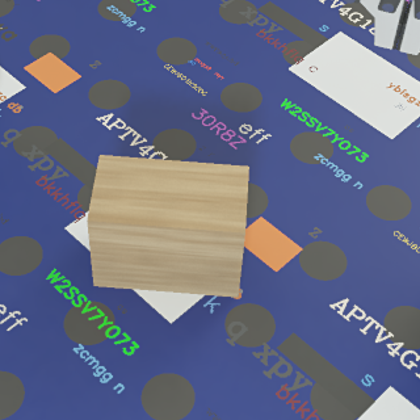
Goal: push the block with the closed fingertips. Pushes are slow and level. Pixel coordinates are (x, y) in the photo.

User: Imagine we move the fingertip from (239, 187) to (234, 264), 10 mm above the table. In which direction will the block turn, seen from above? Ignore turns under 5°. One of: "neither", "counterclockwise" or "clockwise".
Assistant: clockwise

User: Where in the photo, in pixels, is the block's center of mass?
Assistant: (170, 227)

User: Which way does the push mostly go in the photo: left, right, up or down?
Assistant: down
